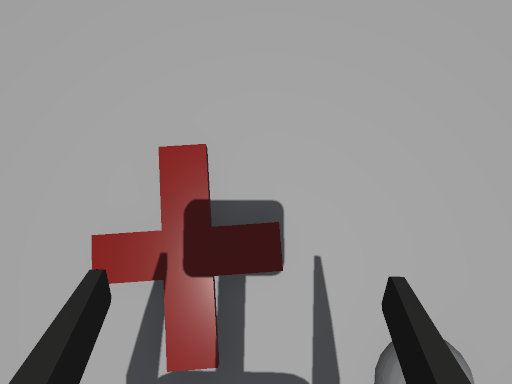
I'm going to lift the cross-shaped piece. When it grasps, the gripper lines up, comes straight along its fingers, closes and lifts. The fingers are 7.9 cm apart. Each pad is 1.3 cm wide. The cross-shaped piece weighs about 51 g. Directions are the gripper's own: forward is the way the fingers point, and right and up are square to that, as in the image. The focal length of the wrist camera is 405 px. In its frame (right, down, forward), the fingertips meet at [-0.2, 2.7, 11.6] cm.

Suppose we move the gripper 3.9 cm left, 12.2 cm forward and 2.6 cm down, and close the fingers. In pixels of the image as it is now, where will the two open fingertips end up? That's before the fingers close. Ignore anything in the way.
[114, 164] and [252, 168]

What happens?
It's held firmly, and lifts cleanly.

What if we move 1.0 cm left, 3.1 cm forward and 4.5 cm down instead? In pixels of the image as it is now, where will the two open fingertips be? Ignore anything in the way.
[125, 310] and [319, 314]

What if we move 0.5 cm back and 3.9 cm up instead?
[74, 172] and [423, 182]

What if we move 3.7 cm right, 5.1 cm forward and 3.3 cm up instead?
[244, 114] and [468, 120]

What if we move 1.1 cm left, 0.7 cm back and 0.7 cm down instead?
[64, 318] and [347, 324]

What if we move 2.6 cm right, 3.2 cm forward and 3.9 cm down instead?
[214, 299] and [409, 303]

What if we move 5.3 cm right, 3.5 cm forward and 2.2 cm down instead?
[283, 265] and [484, 270]

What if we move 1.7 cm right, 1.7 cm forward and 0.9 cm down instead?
[178, 267] and [414, 273]
